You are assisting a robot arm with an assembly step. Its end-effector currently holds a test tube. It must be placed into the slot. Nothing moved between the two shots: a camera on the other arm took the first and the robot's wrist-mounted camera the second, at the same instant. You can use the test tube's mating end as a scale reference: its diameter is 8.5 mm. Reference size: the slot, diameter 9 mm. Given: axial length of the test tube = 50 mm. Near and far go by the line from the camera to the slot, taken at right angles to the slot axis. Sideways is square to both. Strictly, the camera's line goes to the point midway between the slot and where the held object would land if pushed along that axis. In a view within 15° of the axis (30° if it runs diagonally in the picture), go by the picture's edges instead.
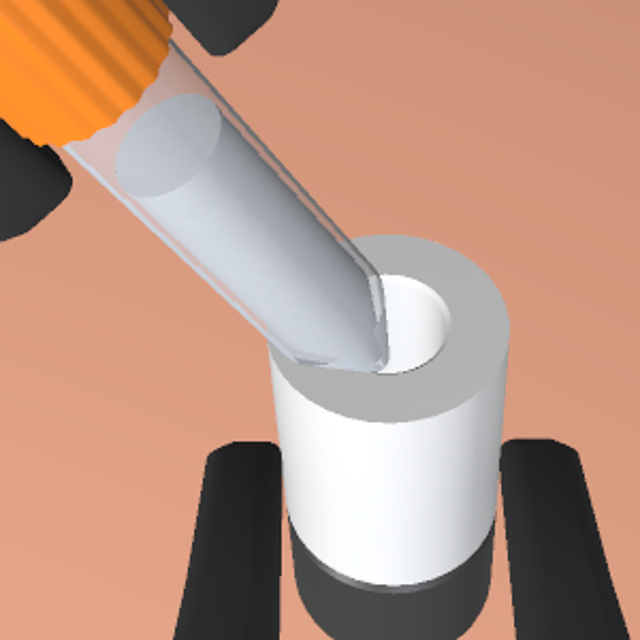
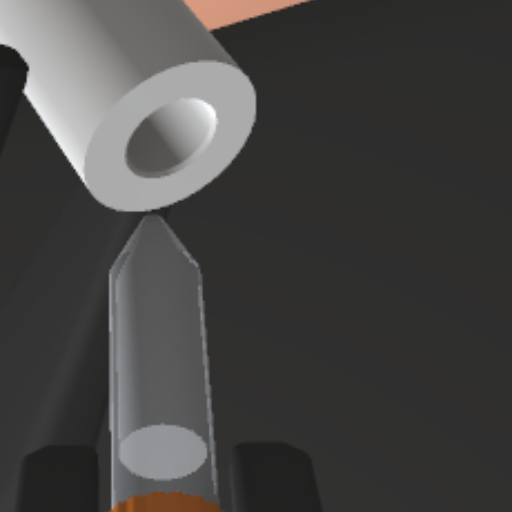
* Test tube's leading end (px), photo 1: (376,359)
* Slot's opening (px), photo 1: (386,322)
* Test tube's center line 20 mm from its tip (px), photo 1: (235,214)
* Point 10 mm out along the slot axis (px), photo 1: (384,234)
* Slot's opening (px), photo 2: (171,139)
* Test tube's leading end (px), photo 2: (152,222)
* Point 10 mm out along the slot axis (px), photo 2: (222,207)
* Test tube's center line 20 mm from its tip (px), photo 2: (159,379)
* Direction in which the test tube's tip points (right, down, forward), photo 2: [0.06, -0.66, 0.75]
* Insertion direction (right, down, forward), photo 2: [-0.38, -0.65, 0.66]
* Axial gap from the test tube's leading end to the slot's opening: 4.4 mm
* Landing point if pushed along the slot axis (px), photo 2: (132,192)
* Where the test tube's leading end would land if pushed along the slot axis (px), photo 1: (377,396)

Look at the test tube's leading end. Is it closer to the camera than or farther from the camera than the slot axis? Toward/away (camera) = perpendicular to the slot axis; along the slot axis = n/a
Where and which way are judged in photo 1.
Closer

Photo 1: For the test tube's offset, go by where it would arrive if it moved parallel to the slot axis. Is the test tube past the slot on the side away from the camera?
No

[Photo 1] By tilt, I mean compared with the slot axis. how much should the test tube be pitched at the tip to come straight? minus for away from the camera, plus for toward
+9°

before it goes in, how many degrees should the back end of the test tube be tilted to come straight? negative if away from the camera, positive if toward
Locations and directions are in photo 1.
-9°

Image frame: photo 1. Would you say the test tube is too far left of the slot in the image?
Yes

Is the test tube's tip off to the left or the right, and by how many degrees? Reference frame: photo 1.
The right, 25°

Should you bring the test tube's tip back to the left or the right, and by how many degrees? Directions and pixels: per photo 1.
The left, 25°
